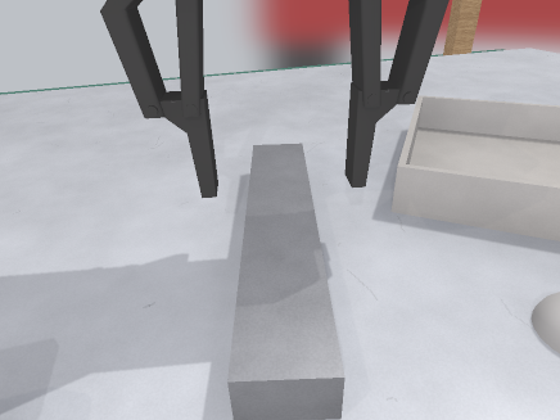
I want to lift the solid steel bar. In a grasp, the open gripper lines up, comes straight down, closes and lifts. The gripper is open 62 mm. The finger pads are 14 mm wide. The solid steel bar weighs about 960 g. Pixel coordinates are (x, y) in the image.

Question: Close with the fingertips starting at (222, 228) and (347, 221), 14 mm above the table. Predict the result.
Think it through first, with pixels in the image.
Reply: Way in: clear.
The fingers overlap it by 7 mm from their tips.
Width at the pads: 33 mm
Once gripped, the pads press on it head-on.
Weight: about 960 g
Center of mass: (280, 231), 0 mm horizontally from the middle of where it's gripped
The pads can hold that.
Answer: It's held firmly, and lifts cleanly.
